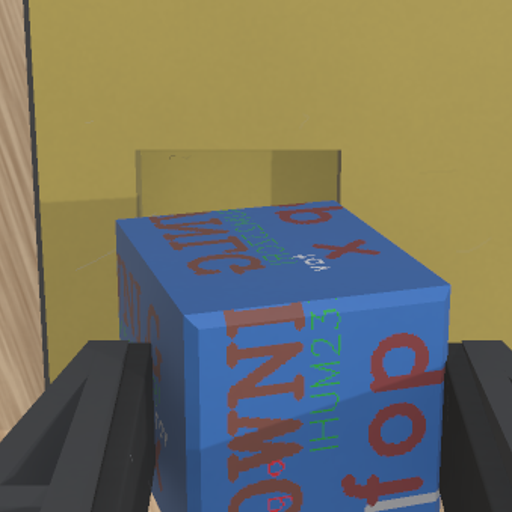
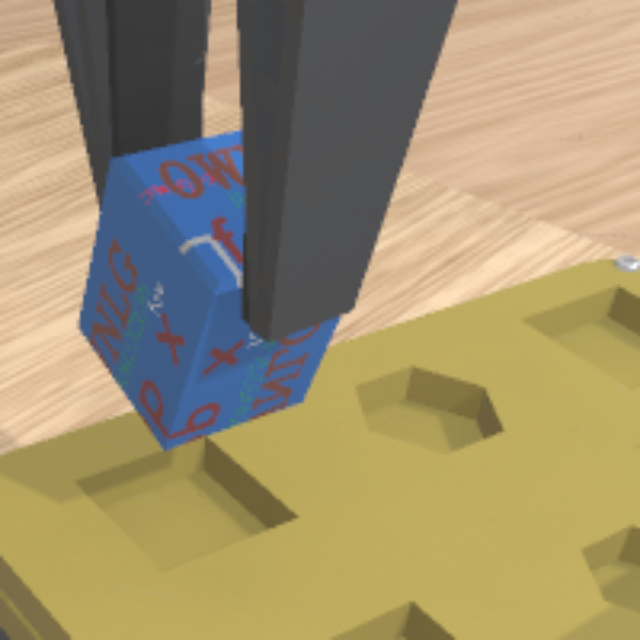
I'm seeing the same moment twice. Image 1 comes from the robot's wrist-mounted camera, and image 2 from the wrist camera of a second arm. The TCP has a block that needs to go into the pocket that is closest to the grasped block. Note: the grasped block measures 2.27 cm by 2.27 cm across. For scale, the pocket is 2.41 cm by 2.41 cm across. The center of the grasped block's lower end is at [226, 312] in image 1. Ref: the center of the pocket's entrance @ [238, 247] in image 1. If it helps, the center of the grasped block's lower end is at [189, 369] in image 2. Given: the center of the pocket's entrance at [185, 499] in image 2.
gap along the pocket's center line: 21 mm
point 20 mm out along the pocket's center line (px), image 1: [235, 307]
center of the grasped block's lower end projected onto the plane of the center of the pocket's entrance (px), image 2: [181, 496]
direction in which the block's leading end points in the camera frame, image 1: [-0.30, -0.28, 0.91]
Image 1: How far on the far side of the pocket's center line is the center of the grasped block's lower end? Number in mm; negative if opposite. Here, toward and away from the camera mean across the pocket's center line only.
0
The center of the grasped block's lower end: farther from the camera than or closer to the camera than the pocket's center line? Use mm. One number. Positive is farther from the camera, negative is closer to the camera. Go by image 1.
0
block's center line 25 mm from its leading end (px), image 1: [308, 414]
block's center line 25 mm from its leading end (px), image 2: [236, 223]
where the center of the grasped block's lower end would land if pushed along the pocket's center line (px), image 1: [230, 248]
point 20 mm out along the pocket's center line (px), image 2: [193, 381]
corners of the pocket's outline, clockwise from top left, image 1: [134, 149], [341, 149], [337, 340], [140, 340]
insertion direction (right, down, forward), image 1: [0.00, -0.29, 0.96]
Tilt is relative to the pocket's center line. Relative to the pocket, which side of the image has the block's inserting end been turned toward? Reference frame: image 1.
Left
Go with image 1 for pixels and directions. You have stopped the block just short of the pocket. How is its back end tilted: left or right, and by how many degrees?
Right, 18°
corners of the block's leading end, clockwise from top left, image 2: [85, 334], [211, 298], [291, 403], [165, 448]
